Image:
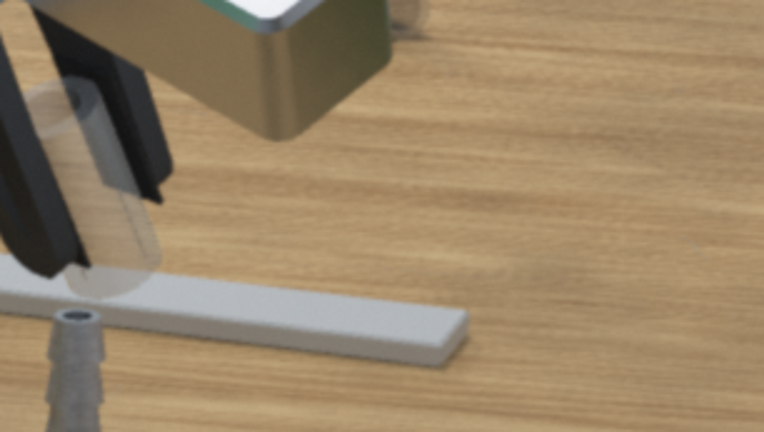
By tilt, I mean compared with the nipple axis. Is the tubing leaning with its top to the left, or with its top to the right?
Top to the left

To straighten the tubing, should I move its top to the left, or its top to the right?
Top to the right

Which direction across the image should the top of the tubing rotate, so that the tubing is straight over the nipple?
Right

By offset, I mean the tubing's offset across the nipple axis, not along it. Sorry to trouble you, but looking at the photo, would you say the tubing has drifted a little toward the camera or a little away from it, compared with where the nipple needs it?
toward

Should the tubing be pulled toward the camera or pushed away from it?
pushed

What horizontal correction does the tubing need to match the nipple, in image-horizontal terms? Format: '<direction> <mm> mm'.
left 6 mm

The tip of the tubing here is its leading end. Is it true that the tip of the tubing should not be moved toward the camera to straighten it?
No
